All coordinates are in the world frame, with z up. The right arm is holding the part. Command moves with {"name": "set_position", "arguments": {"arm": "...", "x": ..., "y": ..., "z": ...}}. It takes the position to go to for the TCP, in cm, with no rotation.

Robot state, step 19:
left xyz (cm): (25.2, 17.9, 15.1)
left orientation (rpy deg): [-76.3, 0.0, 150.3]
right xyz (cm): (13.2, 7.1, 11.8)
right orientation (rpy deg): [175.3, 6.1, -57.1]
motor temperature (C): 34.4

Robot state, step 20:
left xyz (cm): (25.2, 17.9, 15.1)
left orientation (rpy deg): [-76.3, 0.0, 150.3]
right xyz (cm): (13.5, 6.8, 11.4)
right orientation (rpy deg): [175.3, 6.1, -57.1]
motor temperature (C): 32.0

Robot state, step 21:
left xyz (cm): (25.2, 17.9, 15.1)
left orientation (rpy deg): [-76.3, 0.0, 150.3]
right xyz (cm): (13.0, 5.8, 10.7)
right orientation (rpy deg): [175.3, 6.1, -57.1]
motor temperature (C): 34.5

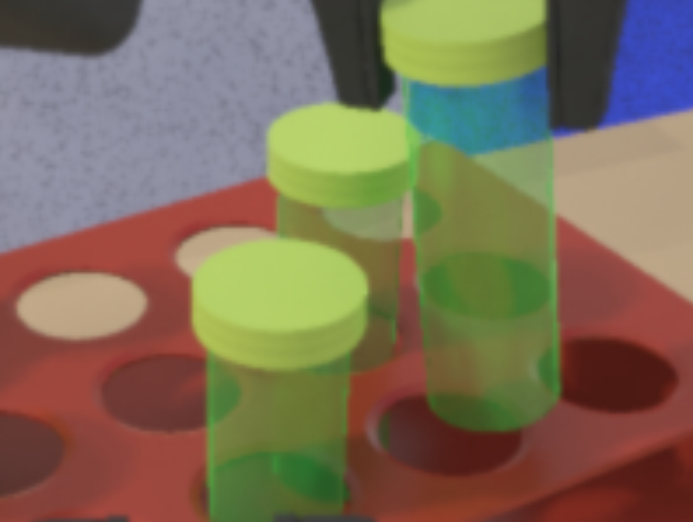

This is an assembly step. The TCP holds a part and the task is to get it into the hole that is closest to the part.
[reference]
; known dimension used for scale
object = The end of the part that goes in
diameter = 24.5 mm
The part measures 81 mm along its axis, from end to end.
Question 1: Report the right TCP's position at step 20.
(13.5, 6.8, 11.4)

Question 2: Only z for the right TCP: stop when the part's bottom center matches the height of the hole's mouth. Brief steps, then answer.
Now at (13.0, 5.8, 10.7)
Move by (0.0, 0.0, -0.7)
x: 13.0 + 0.0 = 13.0
y: 5.8 + 0.0 = 5.8
z: 10.7 - 0.7 = 10.0
Answer: {"name": "set_position", "arguments": {"arm": "right", "x": 13.0, "y": 5.8, "z": 10.0}}
